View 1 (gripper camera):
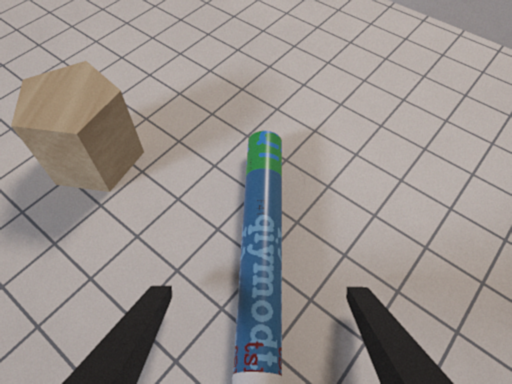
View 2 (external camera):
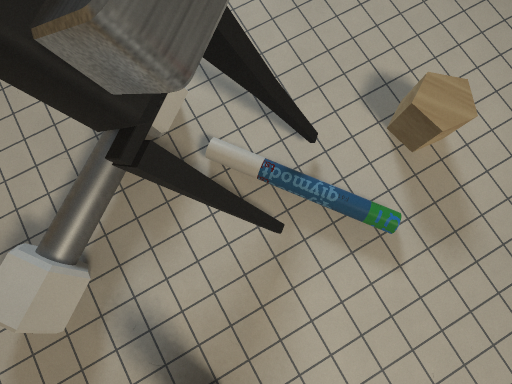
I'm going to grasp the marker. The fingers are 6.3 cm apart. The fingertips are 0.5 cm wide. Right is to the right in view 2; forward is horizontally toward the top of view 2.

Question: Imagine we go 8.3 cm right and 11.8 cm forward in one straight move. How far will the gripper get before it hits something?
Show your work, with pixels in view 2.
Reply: Path of the gripper's tip: [298, 182] to [399, 36]
Height above the table: 1.0 cm to 1.0 cm
After 2.4 cm, a finger hits the marker at [299, 195].
Answer: About 2.4 cm
